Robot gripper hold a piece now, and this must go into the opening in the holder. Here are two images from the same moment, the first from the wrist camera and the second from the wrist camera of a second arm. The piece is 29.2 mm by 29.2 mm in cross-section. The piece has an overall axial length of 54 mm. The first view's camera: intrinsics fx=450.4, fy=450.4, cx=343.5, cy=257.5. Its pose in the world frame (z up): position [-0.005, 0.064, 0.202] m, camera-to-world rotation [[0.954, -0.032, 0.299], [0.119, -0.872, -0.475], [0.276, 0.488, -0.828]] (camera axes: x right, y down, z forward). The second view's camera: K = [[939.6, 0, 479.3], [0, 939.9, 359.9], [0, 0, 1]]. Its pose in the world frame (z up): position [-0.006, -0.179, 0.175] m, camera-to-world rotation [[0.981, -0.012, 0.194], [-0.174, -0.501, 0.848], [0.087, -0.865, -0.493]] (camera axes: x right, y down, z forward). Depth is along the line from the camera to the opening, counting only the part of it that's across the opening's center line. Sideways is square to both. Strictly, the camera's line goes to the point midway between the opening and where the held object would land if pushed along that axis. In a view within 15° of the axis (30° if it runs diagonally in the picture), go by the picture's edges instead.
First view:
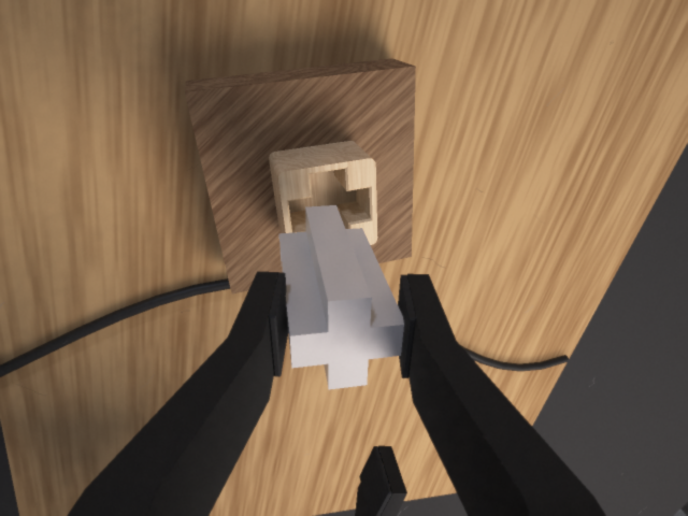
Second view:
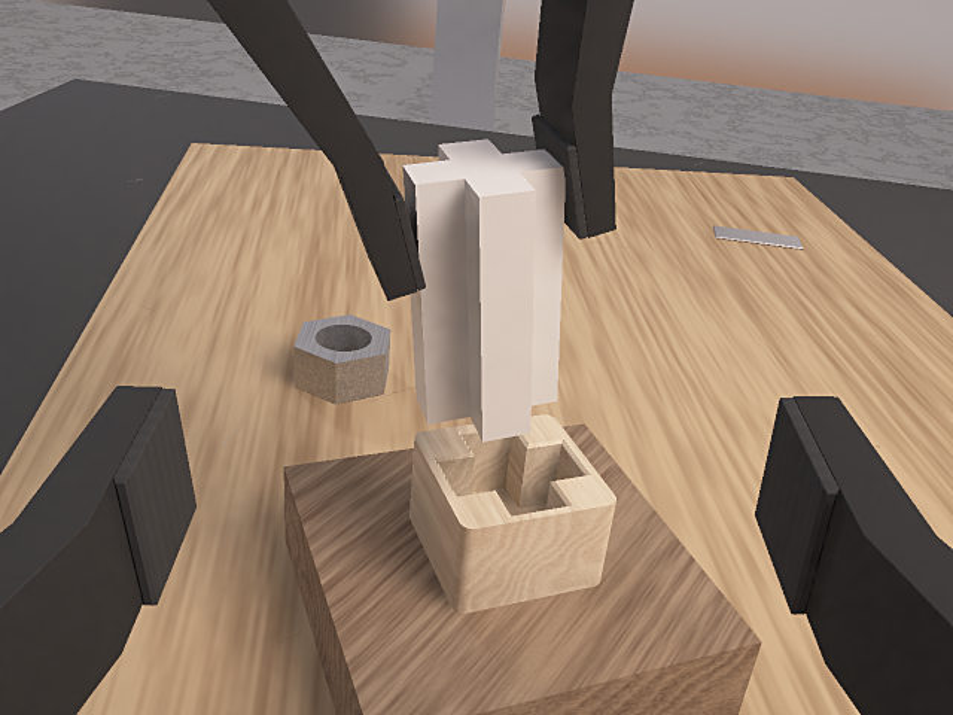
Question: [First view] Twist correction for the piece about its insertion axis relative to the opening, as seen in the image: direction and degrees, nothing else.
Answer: counterclockwise 4°
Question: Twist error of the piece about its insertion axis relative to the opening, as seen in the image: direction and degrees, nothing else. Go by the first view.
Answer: clockwise 4°
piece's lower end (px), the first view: (321, 244)
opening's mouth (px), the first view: (331, 211)
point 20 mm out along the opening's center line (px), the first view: (345, 233)
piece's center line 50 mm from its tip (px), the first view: (346, 337)
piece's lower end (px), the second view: (486, 399)
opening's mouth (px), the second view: (512, 466)
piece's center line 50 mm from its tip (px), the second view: (484, 183)
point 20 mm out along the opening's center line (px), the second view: (521, 394)
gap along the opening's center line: 21.0 mm
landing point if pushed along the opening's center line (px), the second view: (478, 476)
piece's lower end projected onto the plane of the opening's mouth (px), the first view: (308, 219)
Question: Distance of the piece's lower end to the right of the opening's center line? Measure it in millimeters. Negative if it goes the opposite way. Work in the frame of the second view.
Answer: -7.6
